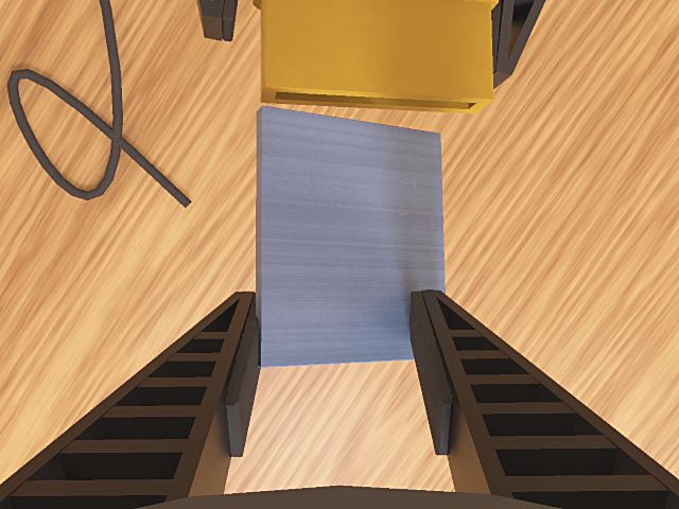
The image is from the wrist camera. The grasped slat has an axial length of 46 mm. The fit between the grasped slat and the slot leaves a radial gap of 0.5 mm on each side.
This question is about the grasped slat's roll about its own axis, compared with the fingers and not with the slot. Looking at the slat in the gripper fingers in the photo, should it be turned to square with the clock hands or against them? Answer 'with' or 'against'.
against

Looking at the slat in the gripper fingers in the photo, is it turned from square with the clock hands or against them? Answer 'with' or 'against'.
with

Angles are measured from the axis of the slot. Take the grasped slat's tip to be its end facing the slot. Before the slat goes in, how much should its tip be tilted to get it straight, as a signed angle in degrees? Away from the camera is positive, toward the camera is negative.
-2°

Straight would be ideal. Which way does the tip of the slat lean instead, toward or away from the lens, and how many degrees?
Away from the lens, 2°

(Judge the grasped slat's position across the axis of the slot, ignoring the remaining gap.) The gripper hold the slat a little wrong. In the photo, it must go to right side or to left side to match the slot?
Right side

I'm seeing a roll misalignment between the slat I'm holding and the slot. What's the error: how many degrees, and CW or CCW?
16° CW

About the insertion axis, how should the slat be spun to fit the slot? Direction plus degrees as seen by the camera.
CCW 16°
